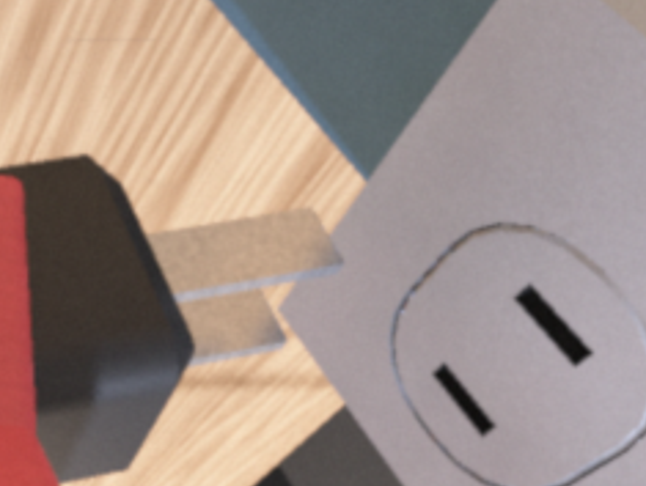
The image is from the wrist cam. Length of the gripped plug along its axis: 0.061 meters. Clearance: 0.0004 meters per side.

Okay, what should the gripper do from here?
Tilt the gripped plug's rear end 8° toward the bottom of the picture and 4° nearer to the camera, pivoting on its tip. Shift the gripped plug 13 mm toward the bottom of the picture and 6 mm nearer to the camera. Then slide it straight in.

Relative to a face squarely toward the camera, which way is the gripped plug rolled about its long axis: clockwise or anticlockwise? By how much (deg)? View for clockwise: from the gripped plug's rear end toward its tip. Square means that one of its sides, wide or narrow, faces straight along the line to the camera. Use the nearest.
29° anticlockwise
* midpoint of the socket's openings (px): [504, 364]
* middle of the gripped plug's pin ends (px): [298, 281]
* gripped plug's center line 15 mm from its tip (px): [145, 308]
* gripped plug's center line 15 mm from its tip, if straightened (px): [157, 326]
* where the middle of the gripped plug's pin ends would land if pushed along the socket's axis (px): [391, 251]
